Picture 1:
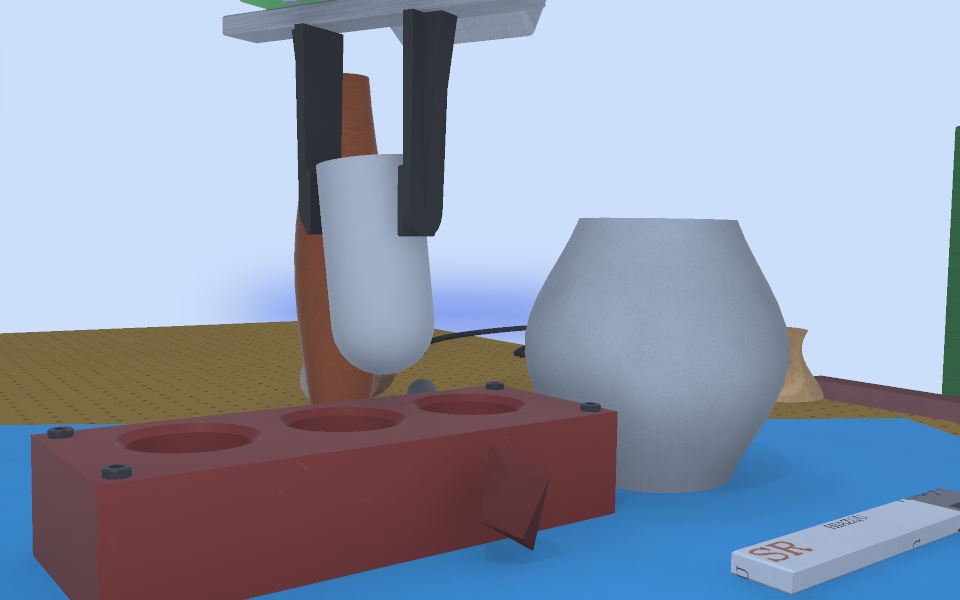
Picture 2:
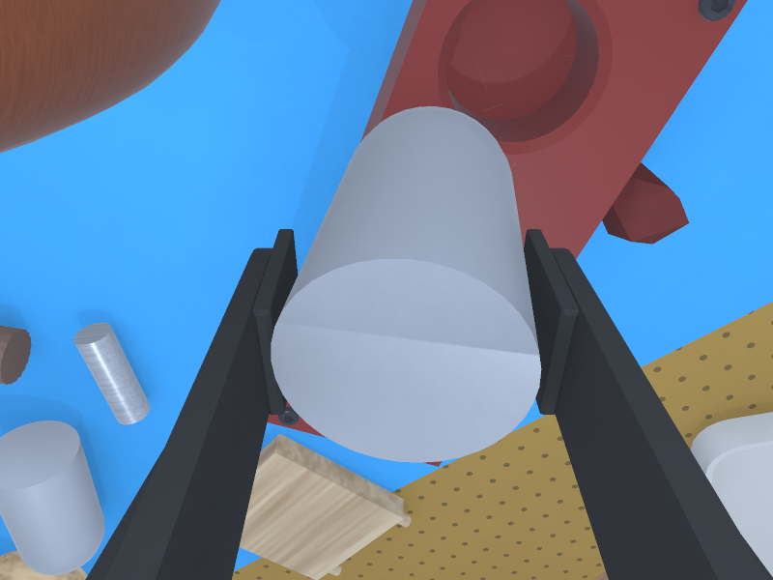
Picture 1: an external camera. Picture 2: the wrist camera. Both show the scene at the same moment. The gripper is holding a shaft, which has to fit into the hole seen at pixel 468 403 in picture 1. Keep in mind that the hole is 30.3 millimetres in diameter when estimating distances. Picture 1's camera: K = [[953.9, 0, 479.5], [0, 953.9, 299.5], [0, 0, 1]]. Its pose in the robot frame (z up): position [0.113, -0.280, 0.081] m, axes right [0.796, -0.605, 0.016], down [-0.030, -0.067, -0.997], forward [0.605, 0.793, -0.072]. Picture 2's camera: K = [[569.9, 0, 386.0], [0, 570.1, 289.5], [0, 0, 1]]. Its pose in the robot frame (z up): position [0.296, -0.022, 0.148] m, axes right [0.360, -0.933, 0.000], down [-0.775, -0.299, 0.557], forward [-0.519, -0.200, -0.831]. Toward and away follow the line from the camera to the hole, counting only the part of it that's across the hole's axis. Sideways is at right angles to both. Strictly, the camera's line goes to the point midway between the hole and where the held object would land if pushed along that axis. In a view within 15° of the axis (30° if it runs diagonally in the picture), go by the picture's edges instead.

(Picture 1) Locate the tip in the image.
(388, 373)
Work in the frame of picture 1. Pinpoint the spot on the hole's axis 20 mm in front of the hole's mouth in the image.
(469, 336)
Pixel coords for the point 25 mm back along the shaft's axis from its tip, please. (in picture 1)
(379, 287)
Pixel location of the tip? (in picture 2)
(432, 163)
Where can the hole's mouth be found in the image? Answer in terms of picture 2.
(524, 71)
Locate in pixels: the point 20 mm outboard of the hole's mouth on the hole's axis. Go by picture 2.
(547, 99)
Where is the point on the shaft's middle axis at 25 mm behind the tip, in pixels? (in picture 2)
(424, 221)
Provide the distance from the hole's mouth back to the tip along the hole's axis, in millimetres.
9.2
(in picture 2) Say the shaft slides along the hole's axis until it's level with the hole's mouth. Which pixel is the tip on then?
(429, 147)
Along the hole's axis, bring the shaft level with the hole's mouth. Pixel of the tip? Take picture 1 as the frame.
(387, 404)
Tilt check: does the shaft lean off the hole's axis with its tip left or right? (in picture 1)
Right
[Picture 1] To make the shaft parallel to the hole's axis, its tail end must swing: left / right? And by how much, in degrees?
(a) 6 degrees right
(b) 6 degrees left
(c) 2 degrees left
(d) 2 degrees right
a
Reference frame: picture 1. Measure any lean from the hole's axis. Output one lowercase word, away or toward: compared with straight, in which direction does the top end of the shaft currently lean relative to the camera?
away
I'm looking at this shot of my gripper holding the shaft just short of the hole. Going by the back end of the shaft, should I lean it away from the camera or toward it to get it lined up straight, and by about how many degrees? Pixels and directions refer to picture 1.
Toward the camera, 3°
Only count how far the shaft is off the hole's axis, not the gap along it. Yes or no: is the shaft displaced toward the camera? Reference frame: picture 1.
Yes
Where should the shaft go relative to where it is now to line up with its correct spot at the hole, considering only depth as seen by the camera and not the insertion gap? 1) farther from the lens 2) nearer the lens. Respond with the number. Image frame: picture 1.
1
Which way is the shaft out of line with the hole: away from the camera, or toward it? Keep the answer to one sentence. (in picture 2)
It is out of line away from the camera.
